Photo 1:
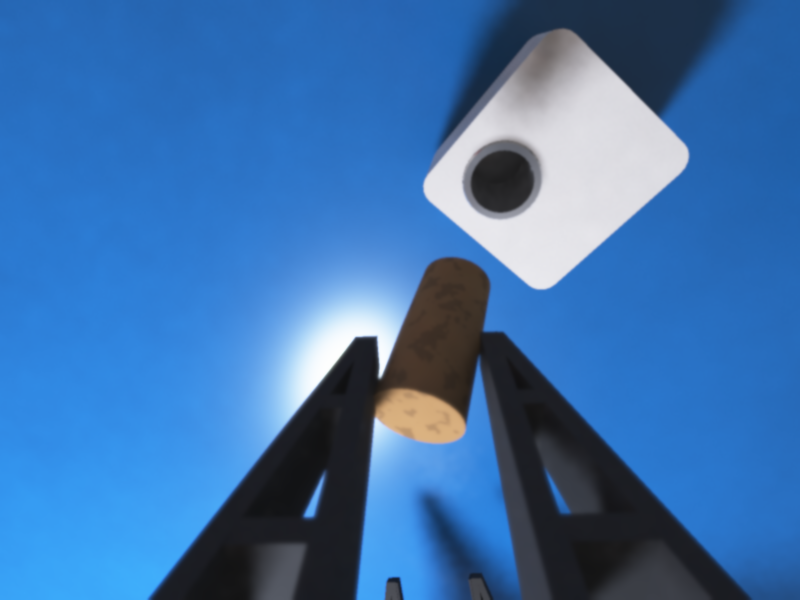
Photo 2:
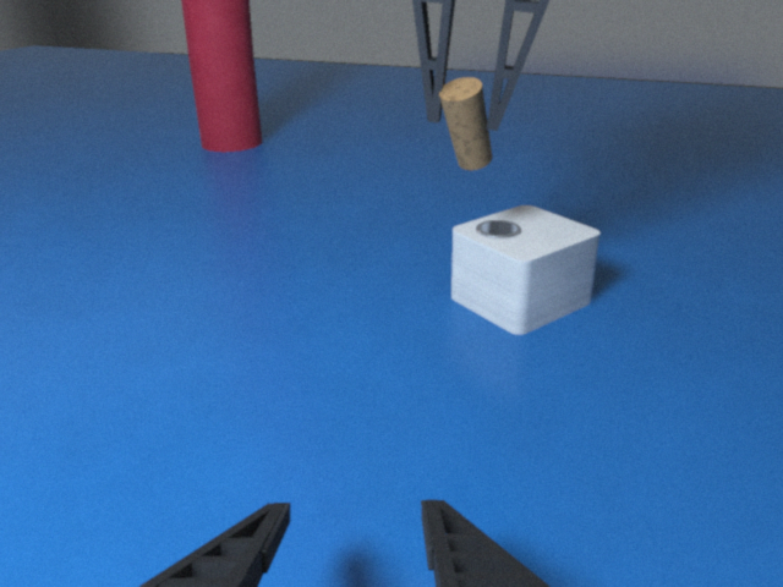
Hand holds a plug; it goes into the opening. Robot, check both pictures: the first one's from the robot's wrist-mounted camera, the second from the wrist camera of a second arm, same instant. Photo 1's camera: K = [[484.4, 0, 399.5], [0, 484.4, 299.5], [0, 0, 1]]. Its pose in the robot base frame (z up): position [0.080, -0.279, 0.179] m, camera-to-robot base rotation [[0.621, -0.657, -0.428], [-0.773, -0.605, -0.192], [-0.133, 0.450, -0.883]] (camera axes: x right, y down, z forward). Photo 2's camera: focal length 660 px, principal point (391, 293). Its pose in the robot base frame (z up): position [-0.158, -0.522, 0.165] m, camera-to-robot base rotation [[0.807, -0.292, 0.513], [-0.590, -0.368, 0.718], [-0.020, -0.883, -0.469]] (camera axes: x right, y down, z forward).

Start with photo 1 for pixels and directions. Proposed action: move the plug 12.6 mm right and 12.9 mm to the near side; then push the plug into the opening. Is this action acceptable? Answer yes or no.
No. Tilt the plug's rear end 11° right and 19° to the near side, pivoting on its tip. Then make that move, and slide it straight in.
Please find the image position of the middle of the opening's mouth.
(502, 182)
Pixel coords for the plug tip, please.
(456, 282)
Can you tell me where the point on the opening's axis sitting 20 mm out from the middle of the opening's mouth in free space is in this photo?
(506, 201)
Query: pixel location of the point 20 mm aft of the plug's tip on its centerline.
(436, 350)
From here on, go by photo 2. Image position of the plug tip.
(475, 159)
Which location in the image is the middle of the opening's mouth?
(498, 228)
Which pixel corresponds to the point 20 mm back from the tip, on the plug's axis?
(467, 121)
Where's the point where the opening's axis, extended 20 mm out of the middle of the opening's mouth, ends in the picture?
(501, 189)
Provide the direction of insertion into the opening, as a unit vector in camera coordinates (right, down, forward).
[0.02, 0.88, 0.47]
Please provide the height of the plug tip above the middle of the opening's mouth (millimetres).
37.9
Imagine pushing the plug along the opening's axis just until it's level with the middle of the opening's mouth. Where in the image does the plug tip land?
(472, 237)
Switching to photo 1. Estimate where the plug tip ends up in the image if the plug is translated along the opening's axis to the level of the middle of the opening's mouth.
(460, 229)
